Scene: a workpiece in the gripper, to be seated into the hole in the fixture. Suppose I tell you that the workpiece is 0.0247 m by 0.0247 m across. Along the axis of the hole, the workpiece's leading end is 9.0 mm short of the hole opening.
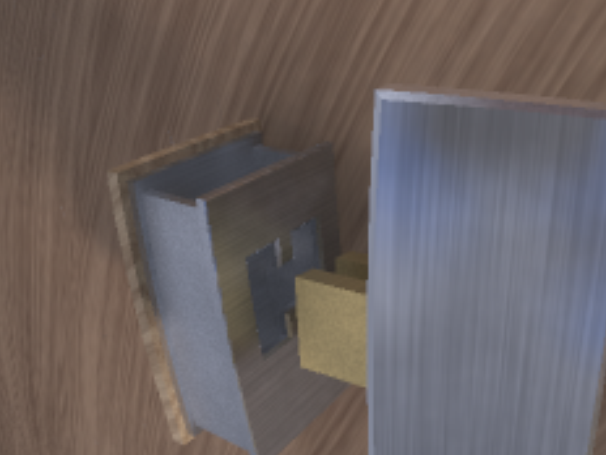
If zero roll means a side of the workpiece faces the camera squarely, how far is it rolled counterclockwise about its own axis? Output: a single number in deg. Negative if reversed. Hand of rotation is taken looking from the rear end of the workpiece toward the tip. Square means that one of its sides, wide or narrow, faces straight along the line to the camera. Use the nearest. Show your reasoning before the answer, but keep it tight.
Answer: Across its tip, its midline runs from (324, 263) to (328, 348)
Square to the camera, that would run from (337, 262) to (315, 352)
So it's rolled about 28° counterclockwise
=> 28

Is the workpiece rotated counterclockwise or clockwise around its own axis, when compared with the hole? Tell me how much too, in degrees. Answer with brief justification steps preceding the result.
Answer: Across its tip, its midline runs from (324, 263) to (328, 348)
Matched to the hole, that would run from (320, 265) to (331, 346)
So it's rolled about 8° clockwise
=> Clockwise, 8 degrees

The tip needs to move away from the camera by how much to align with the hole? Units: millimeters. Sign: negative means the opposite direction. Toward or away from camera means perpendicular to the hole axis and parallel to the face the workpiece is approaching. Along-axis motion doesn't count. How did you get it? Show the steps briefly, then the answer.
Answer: Tip at (326, 307), hole at (291, 286)
Gap along the axis ≈ 9.0 mm
Pushed straight in, it lands at (300, 299)
Its miss has a component of 11.9 px away from the camera
Scale that way ≈ 2.21 px/mm
Offset = 11.9 / 2.21 = 5.4 mm
=> -5.4

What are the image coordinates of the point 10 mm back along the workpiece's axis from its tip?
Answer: (357, 315)

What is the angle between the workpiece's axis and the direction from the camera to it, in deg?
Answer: 56 degrees

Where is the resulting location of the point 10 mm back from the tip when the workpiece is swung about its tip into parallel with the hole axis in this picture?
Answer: (356, 316)
